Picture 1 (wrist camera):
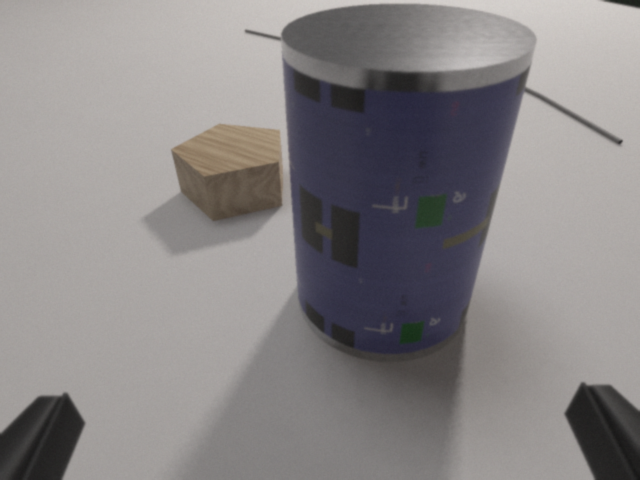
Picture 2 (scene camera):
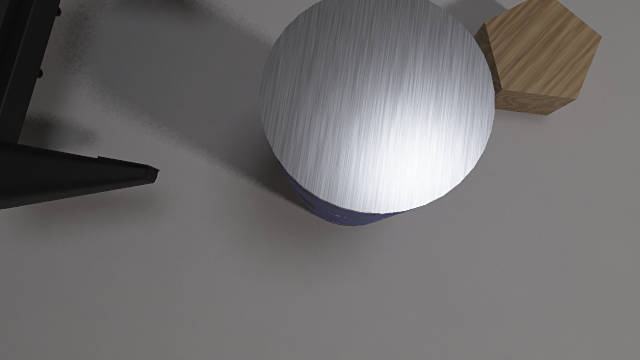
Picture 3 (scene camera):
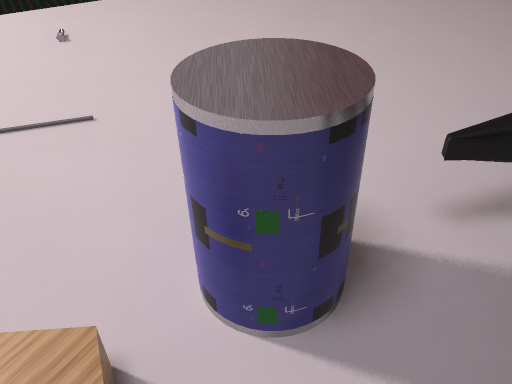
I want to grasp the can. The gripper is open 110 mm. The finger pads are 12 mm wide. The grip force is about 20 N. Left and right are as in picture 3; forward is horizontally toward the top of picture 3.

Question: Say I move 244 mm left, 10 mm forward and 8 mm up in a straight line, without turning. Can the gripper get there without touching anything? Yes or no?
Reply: No
